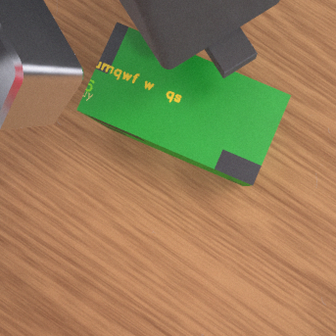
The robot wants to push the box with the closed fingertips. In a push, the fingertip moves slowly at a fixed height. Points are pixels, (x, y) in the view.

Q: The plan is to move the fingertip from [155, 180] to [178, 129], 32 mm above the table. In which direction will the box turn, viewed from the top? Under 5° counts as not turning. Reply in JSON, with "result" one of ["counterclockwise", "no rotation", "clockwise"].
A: {"result": "no rotation"}
